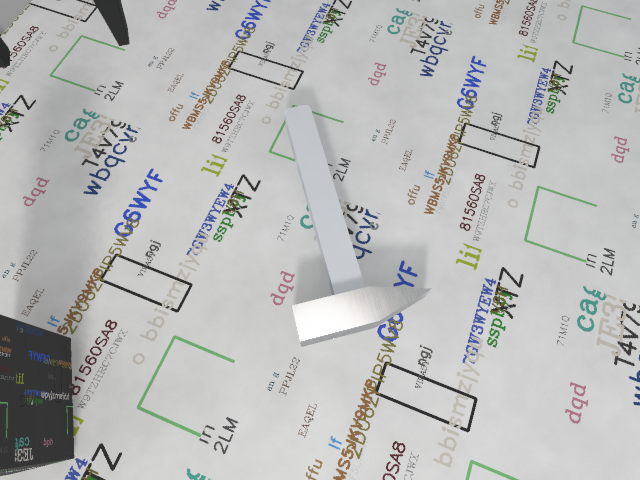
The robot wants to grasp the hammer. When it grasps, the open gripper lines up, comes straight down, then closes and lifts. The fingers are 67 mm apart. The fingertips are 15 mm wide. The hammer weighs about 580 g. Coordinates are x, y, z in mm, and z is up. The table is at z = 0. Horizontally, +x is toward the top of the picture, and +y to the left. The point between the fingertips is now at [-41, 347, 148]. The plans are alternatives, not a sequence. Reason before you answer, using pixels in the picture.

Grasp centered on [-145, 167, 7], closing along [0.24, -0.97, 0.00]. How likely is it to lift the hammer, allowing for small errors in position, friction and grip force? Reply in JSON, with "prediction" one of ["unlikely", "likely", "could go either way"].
Open fingertips: [303, 283] and [380, 265]
Their height above the table: 7 mm
Way in: clear.
The fingers overlap it by 13 mm from their tips.
Width at the pads: 24 mm
Once gripped, the pads press on it head-on.
Weight: about 580 g
Center of mass: [347, 300], 24 mm horizontally from the middle of where it's gripped
The pads can hold that.
Answer: {"prediction": "likely"}

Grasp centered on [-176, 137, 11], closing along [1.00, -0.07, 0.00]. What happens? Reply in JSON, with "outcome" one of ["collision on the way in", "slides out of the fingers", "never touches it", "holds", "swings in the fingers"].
Open fingertips: [379, 352] and [380, 270]
Their height above the table: 11 mm
Way in: clear.
The fingers overlap it by 17 mm from their tips.
Width at the pads: 28 mm
Once gripped, the pads press on it about 10° from head-on.
Weight: about 580 g
Center of mass: [347, 300], 27 mm horizontally from the middle of where it's gripped
The pads can hold that.
Answer: {"outcome": "holds"}
